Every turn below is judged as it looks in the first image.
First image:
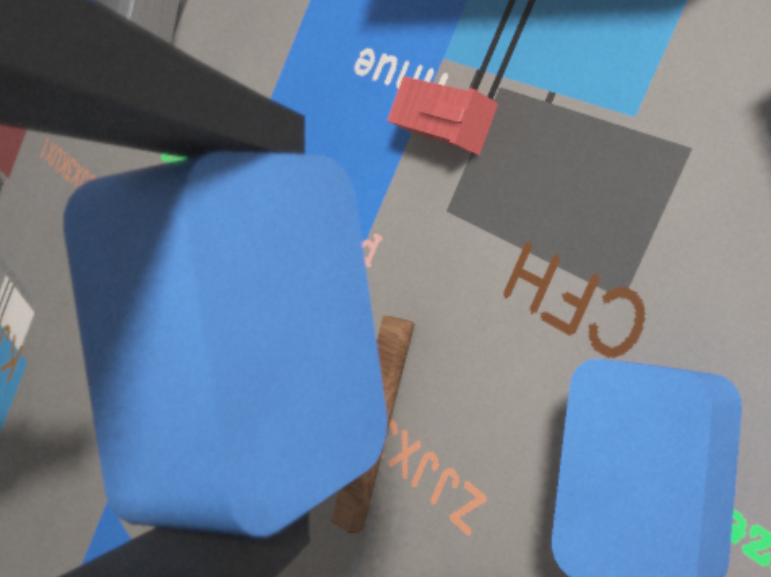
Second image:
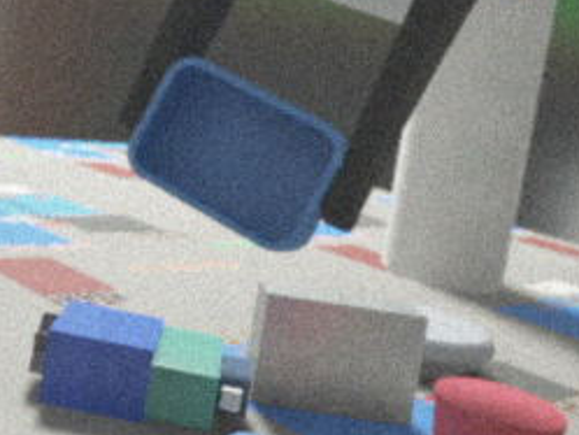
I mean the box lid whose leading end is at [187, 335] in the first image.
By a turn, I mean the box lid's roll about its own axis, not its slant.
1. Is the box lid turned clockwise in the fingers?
no
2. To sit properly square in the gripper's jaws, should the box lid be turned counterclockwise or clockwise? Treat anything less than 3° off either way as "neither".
clockwise
